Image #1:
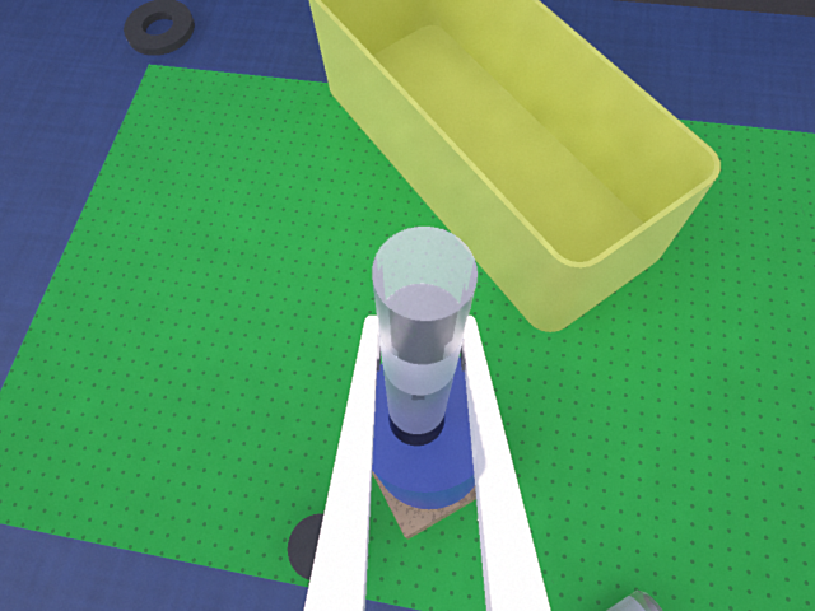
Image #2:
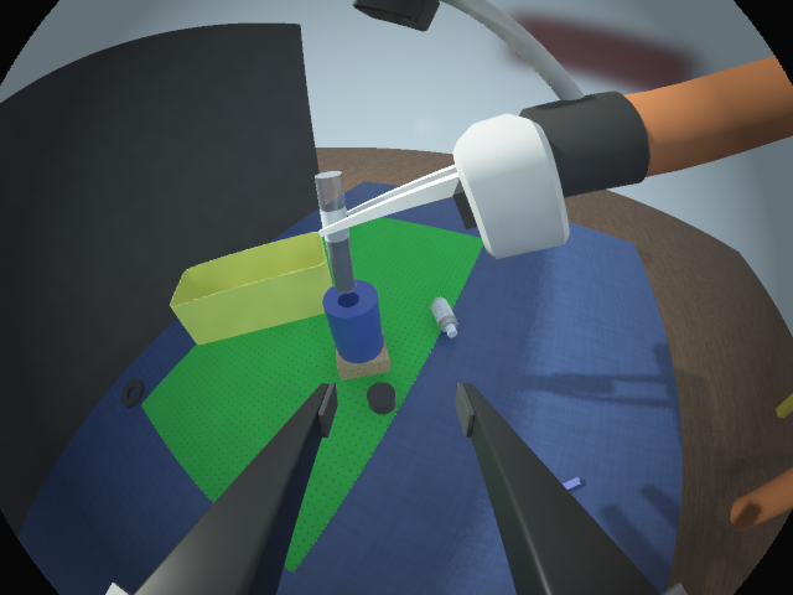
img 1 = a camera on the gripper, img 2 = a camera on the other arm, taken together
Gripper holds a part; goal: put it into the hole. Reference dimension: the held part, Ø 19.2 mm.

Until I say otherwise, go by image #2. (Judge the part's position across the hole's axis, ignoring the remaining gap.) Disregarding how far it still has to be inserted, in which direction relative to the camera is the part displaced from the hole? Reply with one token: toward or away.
away
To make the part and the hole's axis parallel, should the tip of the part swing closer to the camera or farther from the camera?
Farther
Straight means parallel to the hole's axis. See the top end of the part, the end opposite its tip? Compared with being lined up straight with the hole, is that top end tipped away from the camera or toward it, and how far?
Away from the camera, 3 degrees.
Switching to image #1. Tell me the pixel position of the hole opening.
(416, 417)
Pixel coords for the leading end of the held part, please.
(416, 406)
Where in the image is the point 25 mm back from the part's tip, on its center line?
(418, 385)
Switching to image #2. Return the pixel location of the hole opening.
(348, 299)
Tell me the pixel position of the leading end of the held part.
(345, 287)
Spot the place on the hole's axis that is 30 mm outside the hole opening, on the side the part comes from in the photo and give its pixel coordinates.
(343, 273)
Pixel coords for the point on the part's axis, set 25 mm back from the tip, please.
(341, 263)
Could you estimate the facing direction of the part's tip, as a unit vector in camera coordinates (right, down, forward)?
[0.03, 0.77, 0.64]
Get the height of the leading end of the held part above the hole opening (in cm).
1.35
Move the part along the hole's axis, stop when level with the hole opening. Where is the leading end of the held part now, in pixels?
(348, 299)
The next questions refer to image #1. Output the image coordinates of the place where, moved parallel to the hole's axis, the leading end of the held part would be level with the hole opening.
(418, 415)
